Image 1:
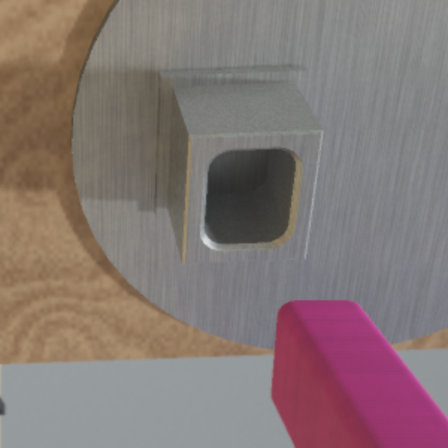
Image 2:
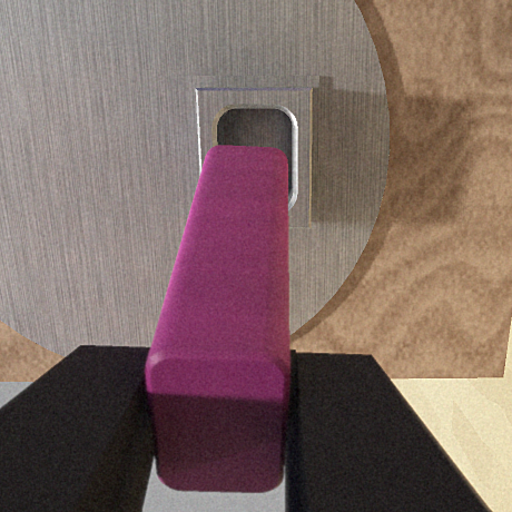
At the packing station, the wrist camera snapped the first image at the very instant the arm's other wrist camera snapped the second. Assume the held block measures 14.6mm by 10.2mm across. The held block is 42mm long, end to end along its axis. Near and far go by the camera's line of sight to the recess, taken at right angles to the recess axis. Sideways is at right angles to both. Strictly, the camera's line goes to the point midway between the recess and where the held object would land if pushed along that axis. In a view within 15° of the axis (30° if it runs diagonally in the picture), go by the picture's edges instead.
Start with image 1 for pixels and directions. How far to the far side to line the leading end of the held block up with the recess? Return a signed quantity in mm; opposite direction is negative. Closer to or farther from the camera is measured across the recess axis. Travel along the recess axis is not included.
0.9

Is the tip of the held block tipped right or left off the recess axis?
Left

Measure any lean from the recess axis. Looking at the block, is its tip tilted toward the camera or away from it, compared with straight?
away

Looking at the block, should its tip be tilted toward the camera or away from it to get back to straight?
toward
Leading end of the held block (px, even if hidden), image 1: (315, 353)
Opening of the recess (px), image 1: (250, 201)
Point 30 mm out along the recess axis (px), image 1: (306, 340)
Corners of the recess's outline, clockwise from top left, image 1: (210, 154), (299, 150), (288, 245), (203, 248)
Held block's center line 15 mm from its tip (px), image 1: (361, 429)
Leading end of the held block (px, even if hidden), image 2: (246, 200)
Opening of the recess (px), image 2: (255, 161)
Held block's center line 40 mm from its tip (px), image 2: (220, 414)
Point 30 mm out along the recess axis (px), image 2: (247, 189)
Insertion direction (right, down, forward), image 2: [-0.02, -0.37, 0.93]
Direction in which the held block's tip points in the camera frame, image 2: [-0.01, -0.58, 0.81]
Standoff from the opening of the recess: 33.1 mm
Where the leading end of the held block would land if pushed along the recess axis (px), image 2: (255, 167)
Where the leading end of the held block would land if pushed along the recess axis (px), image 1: (250, 195)
